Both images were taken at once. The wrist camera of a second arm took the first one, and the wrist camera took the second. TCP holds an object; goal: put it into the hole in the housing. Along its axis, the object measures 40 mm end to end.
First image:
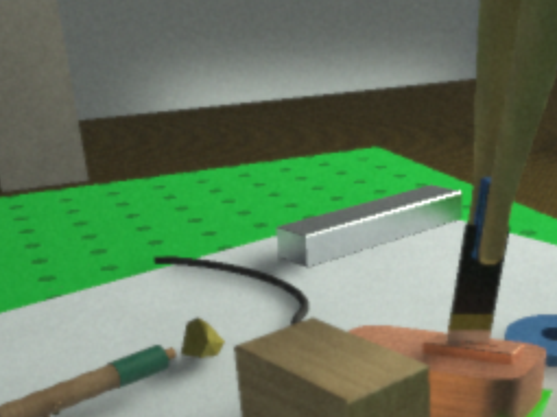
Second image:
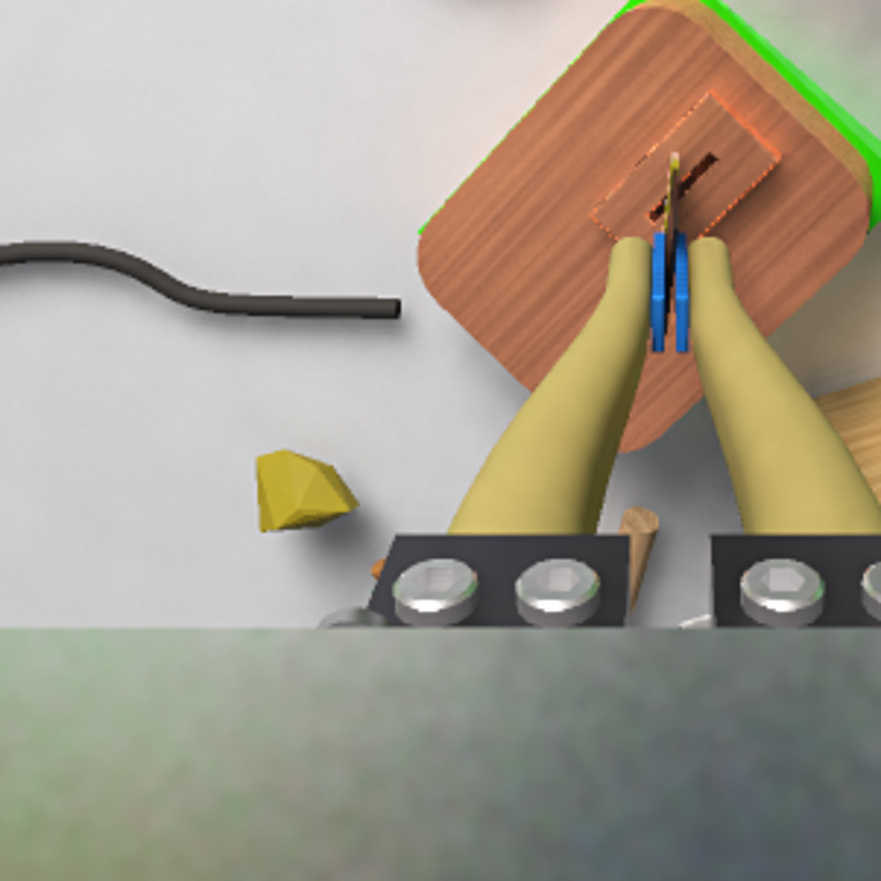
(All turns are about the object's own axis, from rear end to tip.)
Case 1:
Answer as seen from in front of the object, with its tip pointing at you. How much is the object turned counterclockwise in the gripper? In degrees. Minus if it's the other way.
5.9
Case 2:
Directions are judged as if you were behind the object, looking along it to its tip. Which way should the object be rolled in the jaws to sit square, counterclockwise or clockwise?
counterclockwise
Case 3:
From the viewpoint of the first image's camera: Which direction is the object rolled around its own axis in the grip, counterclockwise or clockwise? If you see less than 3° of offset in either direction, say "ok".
clockwise
